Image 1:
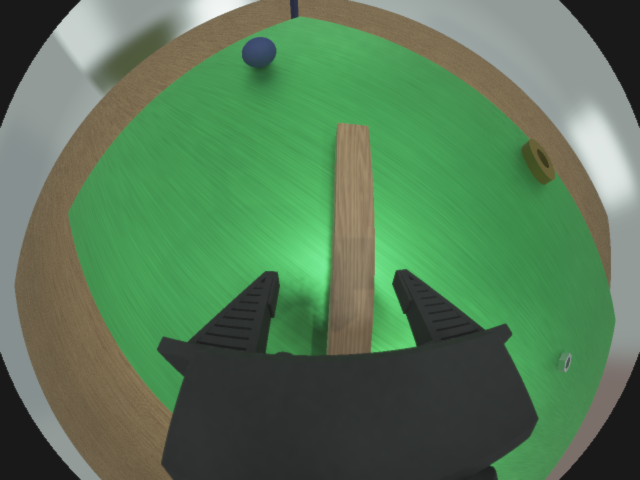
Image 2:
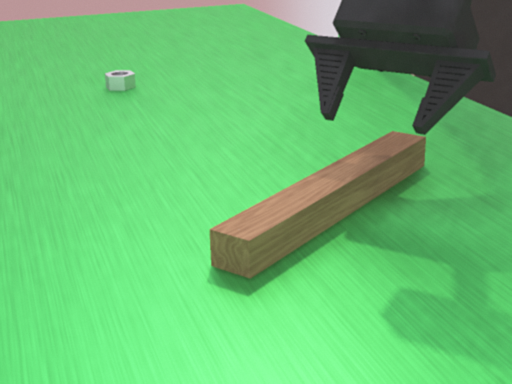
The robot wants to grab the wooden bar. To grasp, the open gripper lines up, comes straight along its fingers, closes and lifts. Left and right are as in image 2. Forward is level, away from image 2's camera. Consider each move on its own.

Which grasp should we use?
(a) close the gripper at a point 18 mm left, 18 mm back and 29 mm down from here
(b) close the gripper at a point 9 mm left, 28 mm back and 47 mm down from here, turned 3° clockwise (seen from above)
(a)
